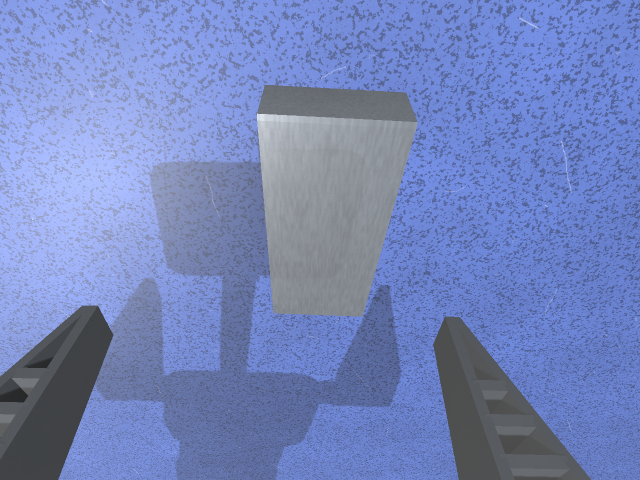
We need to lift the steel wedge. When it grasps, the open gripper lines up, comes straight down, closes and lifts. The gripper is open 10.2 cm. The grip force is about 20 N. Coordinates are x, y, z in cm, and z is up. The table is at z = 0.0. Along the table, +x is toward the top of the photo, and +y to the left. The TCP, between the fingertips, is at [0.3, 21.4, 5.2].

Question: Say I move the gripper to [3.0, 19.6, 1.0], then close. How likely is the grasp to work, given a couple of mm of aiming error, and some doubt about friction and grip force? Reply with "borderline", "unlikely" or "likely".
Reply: likely

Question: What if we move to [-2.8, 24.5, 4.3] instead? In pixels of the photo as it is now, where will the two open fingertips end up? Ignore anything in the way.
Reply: [63, 351] and [335, 359]

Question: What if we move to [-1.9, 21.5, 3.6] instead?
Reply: [142, 321] and [415, 330]

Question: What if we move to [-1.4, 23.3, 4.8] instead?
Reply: [73, 340] and [371, 348]
